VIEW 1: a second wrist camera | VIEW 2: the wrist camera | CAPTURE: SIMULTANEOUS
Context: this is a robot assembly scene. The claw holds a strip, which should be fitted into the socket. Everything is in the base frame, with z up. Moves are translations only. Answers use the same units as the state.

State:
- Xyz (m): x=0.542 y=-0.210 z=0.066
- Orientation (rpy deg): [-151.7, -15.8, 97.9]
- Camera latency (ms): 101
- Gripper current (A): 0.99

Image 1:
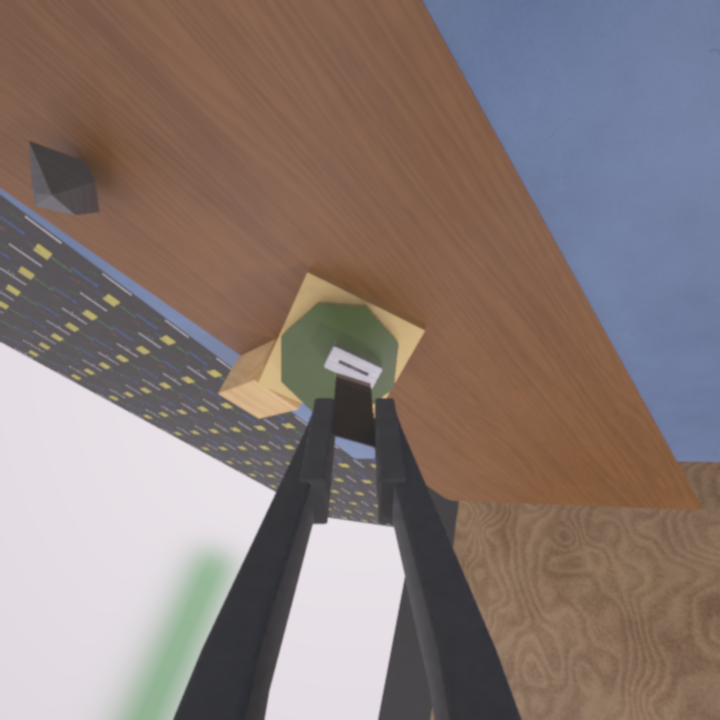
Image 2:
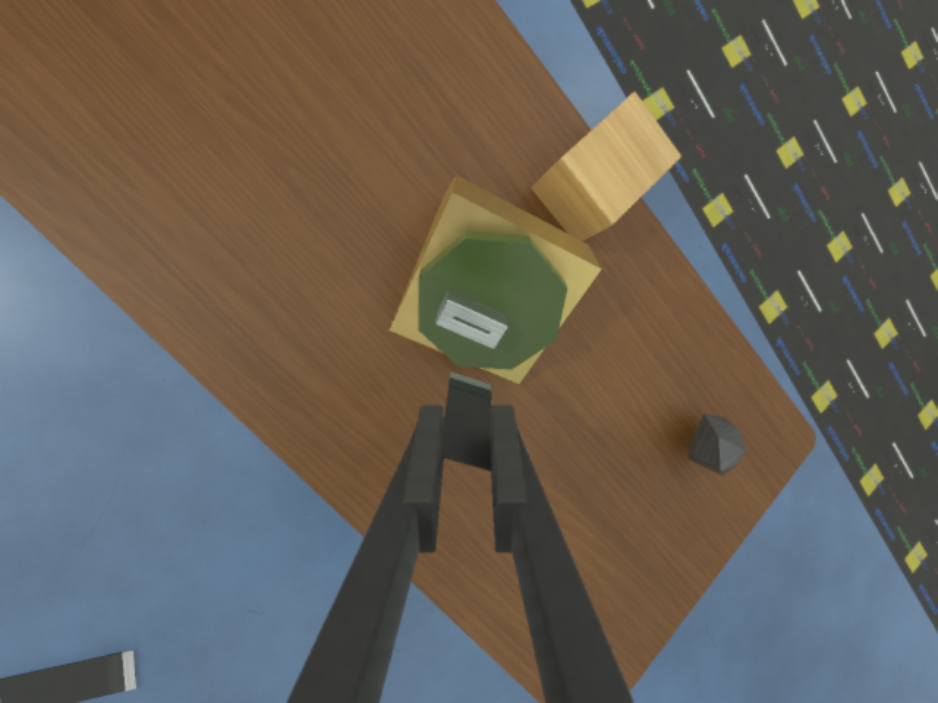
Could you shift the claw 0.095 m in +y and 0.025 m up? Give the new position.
x=0.542 y=-0.115 z=0.091
